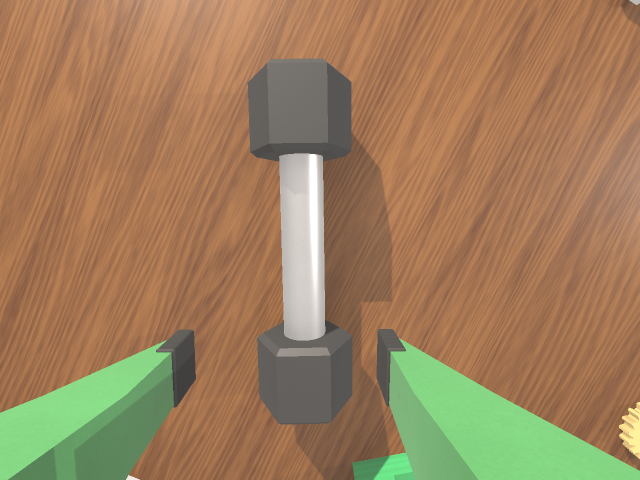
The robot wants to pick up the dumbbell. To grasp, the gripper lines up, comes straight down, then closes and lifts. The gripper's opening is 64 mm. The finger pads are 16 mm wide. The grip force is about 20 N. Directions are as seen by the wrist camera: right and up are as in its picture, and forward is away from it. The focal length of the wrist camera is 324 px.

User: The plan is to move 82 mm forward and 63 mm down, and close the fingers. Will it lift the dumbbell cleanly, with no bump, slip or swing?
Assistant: No.
